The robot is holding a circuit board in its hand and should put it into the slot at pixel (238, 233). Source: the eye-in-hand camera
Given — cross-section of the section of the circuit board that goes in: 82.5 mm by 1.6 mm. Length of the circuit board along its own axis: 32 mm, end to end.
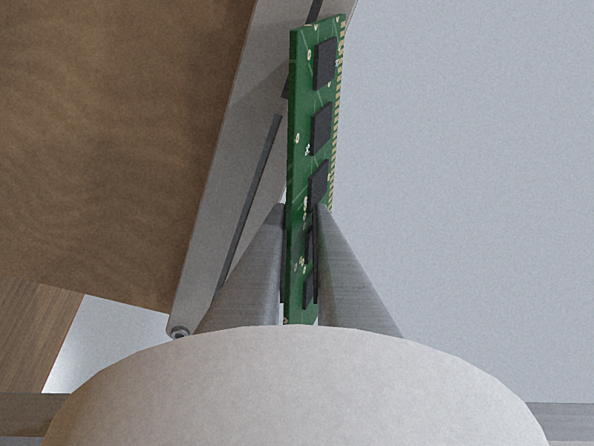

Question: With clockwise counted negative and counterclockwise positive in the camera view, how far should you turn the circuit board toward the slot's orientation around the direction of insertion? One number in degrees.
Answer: -18°

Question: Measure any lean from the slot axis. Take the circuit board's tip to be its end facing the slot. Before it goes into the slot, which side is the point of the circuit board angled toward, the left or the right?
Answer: It's angled toward the right.

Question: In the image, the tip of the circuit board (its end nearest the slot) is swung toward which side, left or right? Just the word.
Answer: right

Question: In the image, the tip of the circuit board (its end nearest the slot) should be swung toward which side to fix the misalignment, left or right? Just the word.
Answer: left

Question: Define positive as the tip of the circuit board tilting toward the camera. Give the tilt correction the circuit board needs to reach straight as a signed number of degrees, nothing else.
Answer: 6

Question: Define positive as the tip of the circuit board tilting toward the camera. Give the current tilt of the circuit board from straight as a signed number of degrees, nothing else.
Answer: -6

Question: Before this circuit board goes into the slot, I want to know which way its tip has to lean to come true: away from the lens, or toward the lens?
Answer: Toward the lens

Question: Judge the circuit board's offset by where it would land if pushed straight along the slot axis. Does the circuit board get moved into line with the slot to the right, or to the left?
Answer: left

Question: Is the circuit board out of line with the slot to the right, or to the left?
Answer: right

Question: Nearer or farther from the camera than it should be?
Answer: nearer

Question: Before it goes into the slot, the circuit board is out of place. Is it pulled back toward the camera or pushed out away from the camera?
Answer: Pulled back
